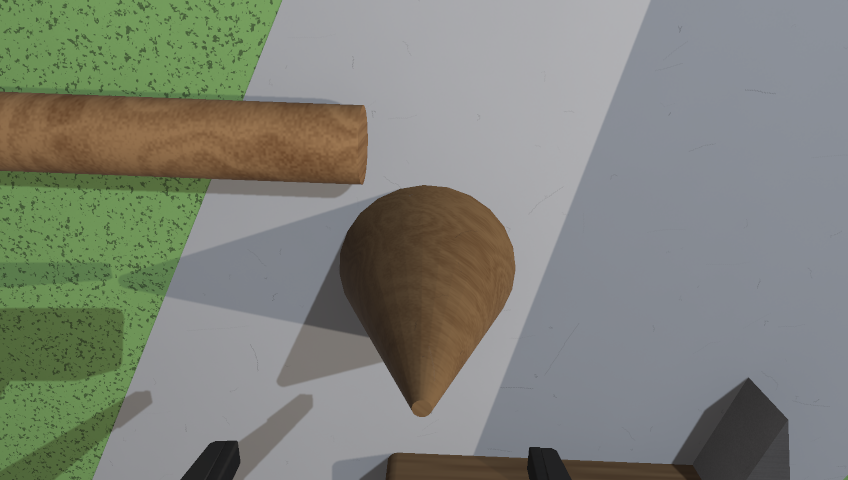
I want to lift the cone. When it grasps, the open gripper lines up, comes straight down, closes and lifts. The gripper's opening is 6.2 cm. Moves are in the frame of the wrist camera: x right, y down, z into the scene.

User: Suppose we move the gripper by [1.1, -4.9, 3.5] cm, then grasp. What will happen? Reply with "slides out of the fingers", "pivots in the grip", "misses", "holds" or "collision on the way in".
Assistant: misses
